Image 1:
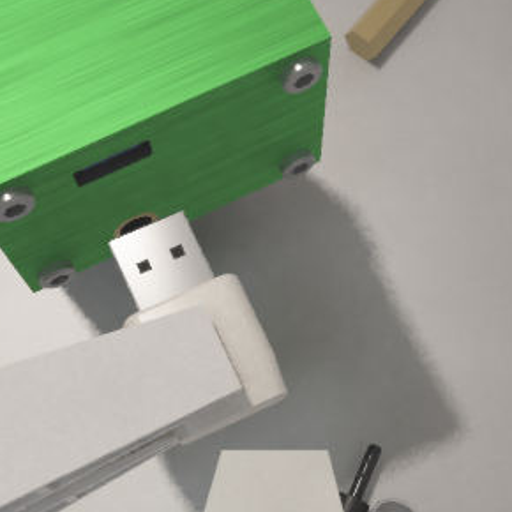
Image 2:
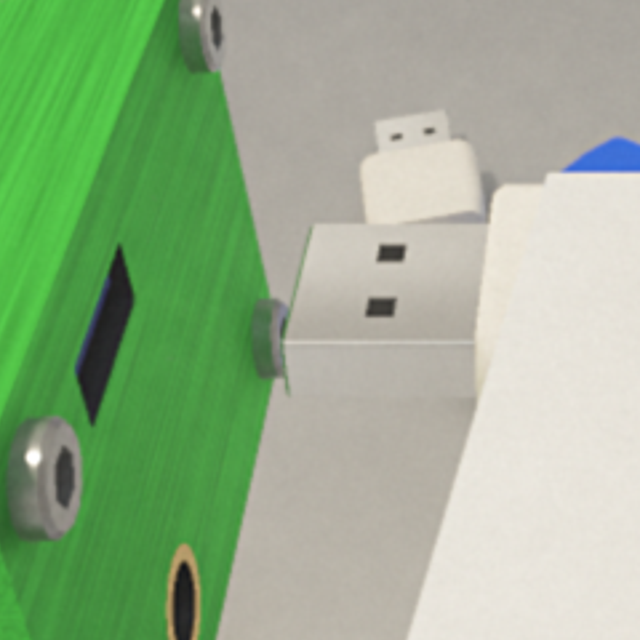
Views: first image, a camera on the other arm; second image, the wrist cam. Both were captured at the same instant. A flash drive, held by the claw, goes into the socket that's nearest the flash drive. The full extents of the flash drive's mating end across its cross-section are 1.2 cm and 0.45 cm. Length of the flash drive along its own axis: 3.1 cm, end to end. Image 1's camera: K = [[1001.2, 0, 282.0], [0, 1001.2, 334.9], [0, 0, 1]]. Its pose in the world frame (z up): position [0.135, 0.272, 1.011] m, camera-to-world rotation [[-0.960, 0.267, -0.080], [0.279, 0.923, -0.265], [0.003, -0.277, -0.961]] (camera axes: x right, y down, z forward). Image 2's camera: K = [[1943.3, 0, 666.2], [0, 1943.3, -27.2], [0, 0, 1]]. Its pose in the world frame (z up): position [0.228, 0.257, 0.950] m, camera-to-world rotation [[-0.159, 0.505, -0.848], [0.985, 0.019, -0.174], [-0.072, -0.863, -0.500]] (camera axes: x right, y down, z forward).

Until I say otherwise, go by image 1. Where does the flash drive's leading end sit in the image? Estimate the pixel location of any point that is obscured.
(146,230)
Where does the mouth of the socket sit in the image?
(113,163)
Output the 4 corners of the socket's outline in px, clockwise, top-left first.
(71,173), (149,139), (153,154), (78,187)
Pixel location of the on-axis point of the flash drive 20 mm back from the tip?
(202,349)
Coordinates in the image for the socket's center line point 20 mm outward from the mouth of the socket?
(168,274)
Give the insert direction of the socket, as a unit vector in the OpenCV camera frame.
[-0.45, -0.86, 0.25]
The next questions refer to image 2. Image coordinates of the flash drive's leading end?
(298,307)
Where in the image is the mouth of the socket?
(106,332)
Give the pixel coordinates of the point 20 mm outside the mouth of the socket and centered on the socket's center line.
(418,309)
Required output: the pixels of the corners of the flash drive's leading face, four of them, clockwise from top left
(310,221), (316,275), (286,400), (279,343)
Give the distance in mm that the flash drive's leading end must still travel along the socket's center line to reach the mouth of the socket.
13 mm
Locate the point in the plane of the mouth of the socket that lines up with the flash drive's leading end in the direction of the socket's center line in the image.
(103,322)
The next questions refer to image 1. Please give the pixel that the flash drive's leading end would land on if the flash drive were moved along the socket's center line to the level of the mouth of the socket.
(112,161)
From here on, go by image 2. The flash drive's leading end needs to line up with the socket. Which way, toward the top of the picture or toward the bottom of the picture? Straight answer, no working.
down
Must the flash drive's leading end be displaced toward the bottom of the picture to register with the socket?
yes
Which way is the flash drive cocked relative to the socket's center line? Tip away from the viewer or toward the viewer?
toward
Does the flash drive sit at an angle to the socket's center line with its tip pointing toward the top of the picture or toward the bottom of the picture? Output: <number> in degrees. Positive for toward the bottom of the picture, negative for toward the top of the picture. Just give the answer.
-4.1
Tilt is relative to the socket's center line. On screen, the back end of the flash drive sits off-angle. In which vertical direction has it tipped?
Down
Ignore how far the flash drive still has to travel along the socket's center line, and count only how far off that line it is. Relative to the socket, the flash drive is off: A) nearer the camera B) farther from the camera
A
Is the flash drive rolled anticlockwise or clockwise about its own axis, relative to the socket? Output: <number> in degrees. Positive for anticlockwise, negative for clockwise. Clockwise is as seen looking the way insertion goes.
0.0
